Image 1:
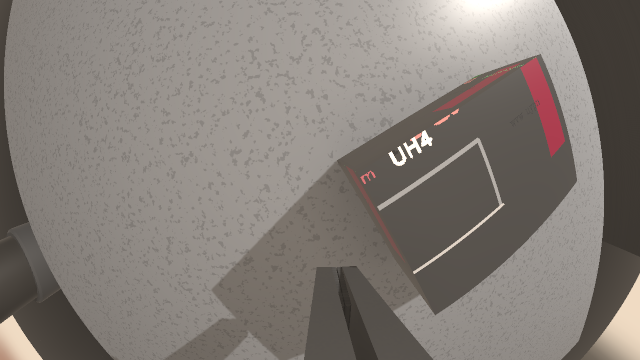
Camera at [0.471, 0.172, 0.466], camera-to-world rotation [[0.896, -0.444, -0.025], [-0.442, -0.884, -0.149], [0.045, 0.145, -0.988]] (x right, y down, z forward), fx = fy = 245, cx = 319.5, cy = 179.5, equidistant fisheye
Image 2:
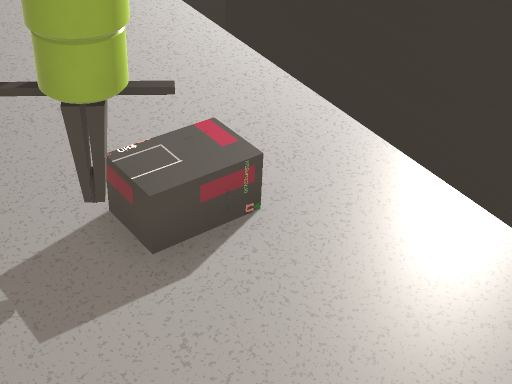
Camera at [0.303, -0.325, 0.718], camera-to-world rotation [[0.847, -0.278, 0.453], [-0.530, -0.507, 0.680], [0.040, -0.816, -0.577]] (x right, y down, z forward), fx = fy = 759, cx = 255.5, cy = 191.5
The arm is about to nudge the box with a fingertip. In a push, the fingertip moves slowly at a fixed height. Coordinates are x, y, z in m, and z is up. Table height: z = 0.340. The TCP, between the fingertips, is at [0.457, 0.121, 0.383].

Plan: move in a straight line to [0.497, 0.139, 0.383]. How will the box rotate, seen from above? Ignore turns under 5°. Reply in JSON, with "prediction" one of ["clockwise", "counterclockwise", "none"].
{"prediction": "clockwise"}

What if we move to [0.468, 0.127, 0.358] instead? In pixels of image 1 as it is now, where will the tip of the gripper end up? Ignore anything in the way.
[347, 233]

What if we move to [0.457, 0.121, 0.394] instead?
[338, 295]
